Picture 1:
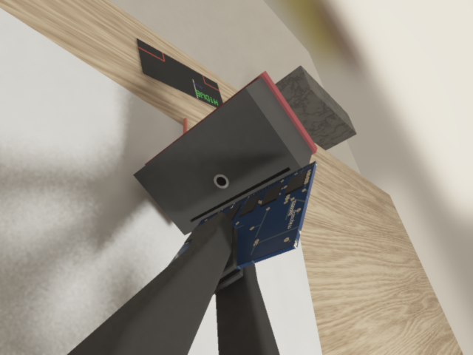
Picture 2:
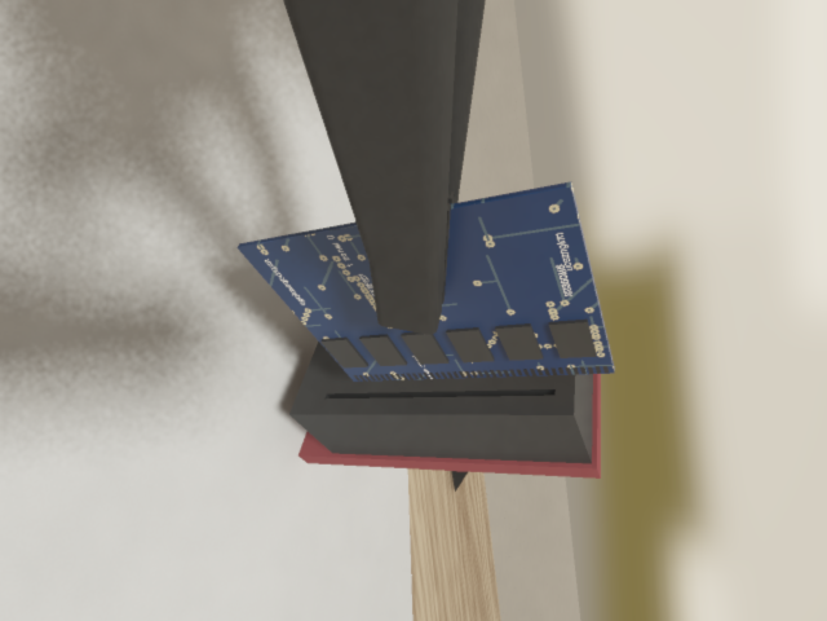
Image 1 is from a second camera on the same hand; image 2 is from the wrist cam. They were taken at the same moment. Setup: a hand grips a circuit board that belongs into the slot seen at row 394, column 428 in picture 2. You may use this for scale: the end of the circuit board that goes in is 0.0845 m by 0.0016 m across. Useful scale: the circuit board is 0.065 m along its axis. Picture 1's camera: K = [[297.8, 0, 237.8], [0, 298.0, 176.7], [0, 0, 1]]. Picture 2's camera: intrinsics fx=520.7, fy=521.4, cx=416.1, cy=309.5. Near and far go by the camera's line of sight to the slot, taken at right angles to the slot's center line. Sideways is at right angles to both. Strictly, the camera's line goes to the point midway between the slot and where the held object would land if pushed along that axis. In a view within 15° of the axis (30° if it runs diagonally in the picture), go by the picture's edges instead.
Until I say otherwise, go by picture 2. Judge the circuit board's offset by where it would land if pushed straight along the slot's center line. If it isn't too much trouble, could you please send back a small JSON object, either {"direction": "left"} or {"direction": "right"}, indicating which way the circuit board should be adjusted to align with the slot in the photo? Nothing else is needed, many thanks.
{"direction": "left"}
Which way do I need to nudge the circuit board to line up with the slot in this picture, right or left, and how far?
Left, 14.5 mm
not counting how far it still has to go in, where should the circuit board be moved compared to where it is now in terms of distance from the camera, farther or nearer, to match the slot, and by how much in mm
farther, 11.6 mm
